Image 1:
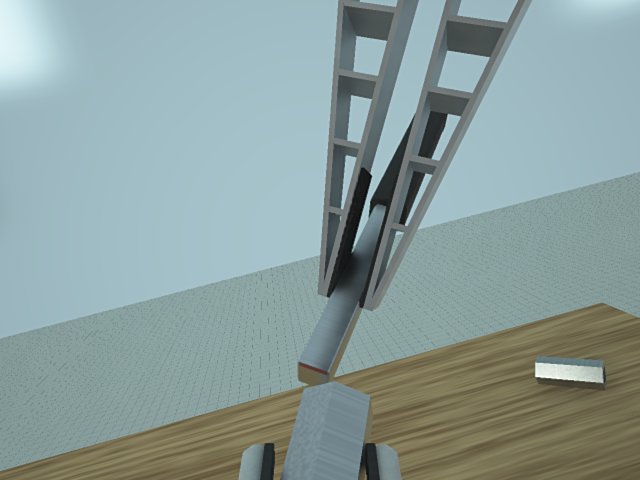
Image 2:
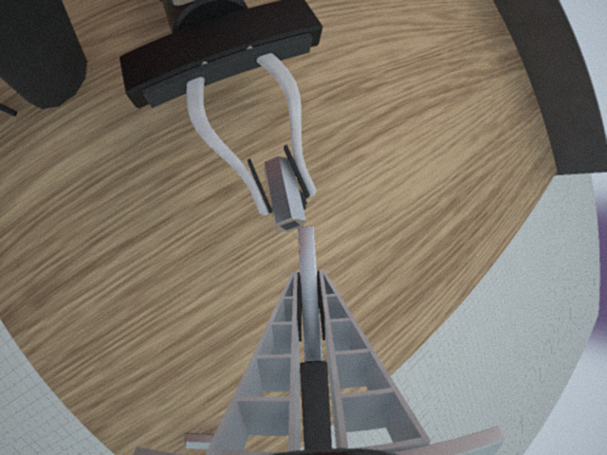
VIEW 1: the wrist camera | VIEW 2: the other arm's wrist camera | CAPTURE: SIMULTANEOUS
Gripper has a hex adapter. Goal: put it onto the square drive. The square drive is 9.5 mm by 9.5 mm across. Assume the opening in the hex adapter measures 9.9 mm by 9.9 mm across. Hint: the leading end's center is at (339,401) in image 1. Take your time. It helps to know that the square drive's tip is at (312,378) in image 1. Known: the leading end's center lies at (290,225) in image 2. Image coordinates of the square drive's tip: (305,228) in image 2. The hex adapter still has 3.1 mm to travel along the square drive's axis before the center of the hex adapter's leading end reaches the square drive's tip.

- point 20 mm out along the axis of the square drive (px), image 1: (281,444)
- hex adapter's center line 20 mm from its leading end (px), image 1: (324,477)
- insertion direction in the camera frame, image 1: [0.37, -0.63, 0.69]
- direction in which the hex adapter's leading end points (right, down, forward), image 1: [0.21, -0.67, 0.72]
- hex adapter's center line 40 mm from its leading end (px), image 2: (278,170)
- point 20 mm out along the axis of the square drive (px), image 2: (304,198)
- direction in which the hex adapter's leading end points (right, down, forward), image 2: [0.21, 0.90, -0.38]
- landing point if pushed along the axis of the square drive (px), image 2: (290,230)
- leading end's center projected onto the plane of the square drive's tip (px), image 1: (343,391)
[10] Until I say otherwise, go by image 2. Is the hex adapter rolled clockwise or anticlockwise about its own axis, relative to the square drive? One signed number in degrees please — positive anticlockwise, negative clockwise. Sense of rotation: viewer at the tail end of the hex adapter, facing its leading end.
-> -20
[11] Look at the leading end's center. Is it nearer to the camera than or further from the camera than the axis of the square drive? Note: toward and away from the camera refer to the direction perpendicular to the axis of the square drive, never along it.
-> further
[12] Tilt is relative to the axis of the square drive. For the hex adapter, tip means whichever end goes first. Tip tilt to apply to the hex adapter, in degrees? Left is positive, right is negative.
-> +9°
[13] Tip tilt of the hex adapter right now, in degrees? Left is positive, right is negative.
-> -9°
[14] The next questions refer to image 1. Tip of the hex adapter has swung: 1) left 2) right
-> 1
